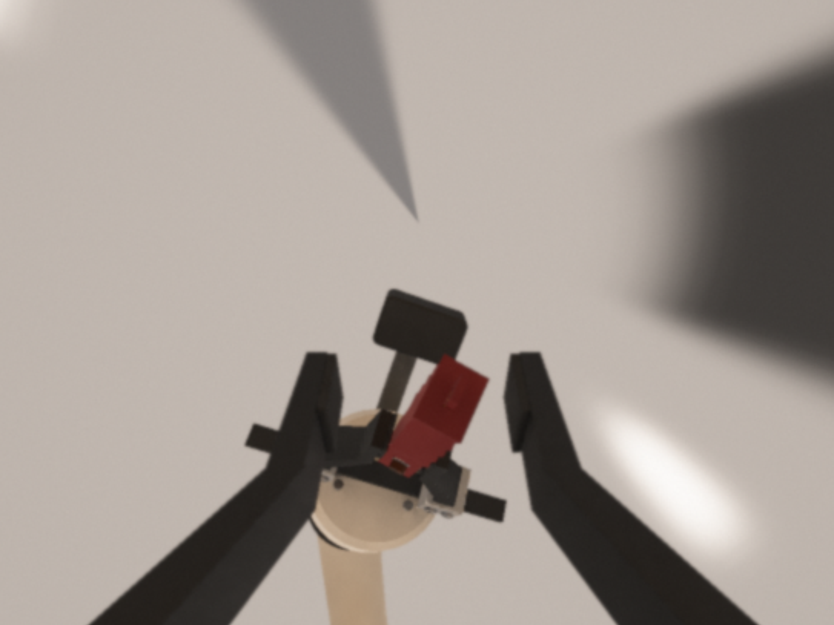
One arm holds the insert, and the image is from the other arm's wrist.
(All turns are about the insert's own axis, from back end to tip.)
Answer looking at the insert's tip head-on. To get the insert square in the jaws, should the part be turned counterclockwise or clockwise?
Counterclockwise
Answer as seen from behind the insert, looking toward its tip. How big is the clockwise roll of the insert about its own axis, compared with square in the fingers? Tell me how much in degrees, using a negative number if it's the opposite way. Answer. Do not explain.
-11
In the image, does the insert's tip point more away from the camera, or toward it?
Toward
